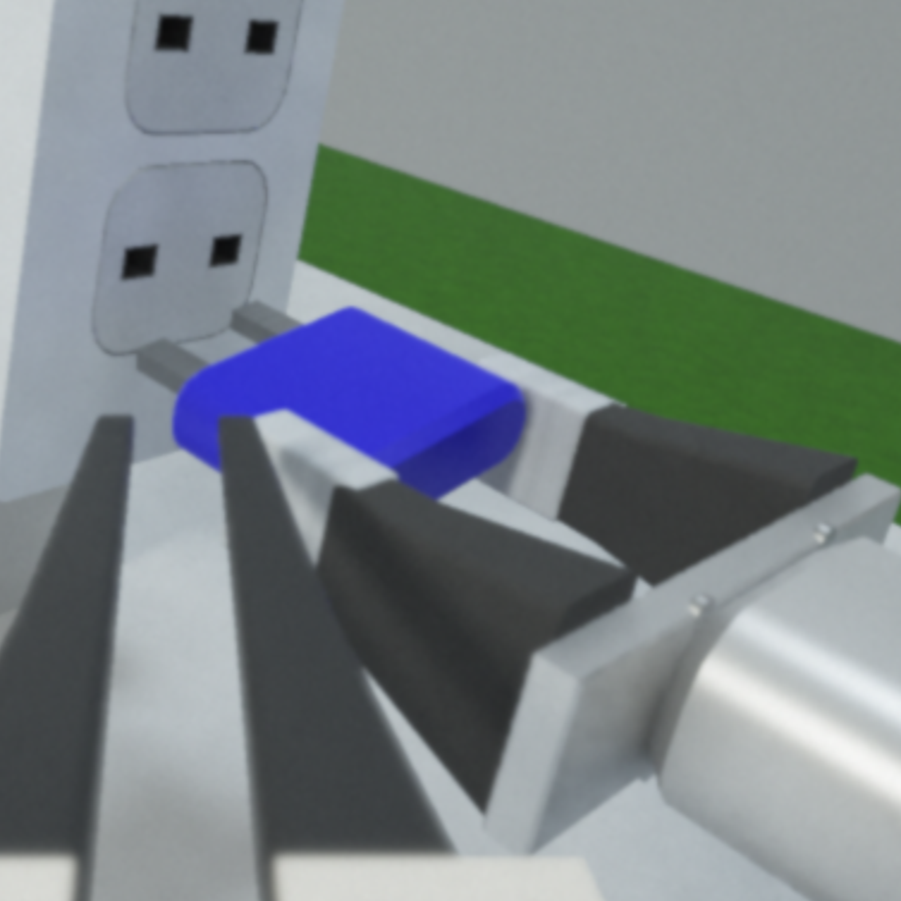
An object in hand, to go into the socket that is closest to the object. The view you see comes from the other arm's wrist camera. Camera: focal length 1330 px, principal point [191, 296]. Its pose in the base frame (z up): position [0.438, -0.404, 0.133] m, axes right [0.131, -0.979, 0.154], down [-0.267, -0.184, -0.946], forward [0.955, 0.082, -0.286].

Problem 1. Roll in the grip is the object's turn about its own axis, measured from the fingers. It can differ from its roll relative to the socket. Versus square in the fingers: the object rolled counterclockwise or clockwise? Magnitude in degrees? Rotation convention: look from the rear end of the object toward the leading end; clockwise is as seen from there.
11° counterclockwise
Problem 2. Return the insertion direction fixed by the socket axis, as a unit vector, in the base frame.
[0.57, 0.82, 0.00]
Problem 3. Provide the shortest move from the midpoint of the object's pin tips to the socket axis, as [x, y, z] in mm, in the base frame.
[-1.7, 1.2, 13.0]
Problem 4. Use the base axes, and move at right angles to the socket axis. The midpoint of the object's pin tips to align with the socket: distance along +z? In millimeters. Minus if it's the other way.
13.0
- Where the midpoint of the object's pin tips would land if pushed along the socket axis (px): [181, 325]
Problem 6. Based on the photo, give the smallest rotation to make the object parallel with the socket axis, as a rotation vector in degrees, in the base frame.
[-2, 2, 4]
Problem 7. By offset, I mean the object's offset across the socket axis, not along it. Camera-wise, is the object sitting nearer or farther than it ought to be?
farther
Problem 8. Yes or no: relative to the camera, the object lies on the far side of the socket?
Yes
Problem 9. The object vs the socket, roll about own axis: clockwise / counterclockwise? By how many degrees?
13° counterclockwise
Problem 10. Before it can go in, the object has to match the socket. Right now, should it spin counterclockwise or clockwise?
clockwise
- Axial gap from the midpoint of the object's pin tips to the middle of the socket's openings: 3.7 mm
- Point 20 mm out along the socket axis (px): [272, 291]
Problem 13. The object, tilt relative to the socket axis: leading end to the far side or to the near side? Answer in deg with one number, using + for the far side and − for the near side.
3
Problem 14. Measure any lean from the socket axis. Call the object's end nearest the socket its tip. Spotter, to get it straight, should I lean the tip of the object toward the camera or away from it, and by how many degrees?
Toward the camera, 3°
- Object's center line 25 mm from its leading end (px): [299, 389]
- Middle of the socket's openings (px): [184, 256]
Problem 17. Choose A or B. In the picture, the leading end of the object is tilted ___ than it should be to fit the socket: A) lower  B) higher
B
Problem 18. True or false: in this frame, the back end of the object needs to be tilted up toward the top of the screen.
True
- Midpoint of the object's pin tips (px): [196, 332]
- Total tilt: 5°
